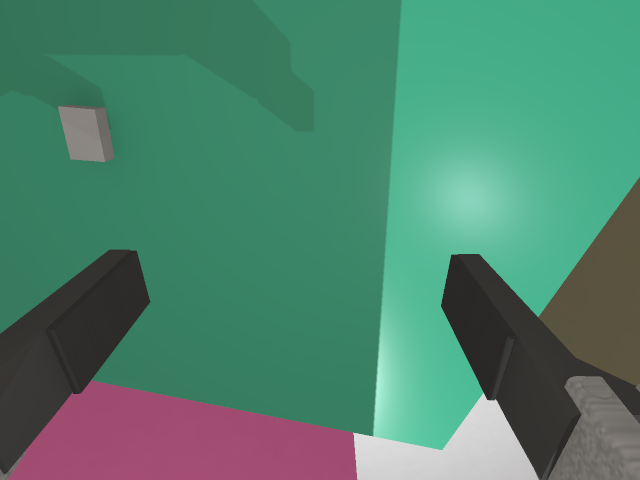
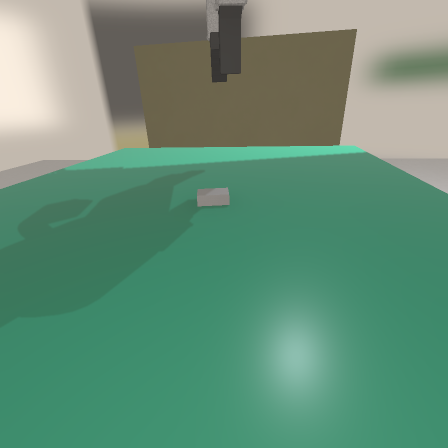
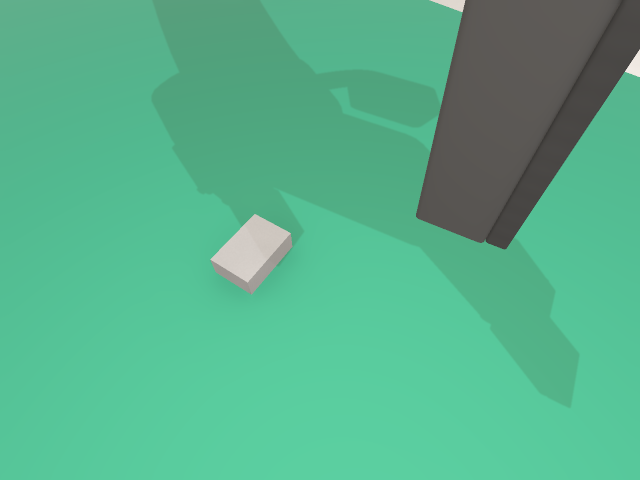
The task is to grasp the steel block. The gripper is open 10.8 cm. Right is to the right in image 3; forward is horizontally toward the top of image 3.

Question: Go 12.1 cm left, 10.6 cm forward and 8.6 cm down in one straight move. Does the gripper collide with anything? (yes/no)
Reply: no
